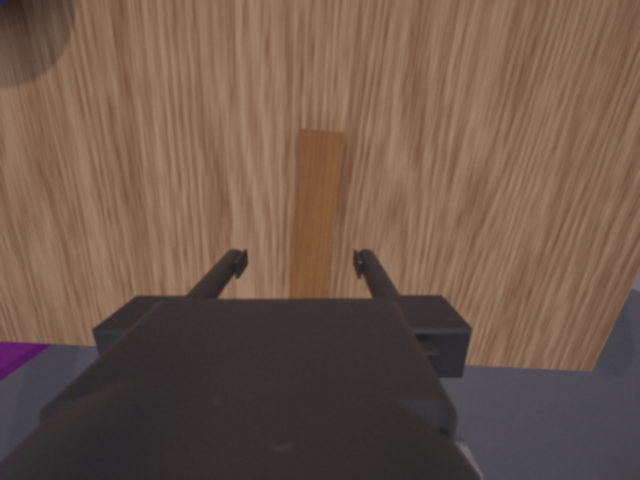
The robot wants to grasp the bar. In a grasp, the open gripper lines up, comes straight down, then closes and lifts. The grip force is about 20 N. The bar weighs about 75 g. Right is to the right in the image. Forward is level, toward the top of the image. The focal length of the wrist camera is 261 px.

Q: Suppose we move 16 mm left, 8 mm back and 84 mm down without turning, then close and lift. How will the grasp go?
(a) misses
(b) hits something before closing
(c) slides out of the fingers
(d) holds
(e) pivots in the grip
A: b

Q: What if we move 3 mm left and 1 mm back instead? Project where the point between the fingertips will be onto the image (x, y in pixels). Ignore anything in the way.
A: [295, 257]

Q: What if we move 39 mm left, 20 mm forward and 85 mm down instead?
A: [263, 204]

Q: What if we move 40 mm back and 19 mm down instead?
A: [303, 296]

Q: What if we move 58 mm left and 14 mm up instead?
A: [199, 265]

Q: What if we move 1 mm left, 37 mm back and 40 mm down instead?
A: [303, 281]

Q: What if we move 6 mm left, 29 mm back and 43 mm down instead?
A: [297, 271]

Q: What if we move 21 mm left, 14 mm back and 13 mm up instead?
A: [265, 286]

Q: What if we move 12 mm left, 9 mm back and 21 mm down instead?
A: [286, 258]
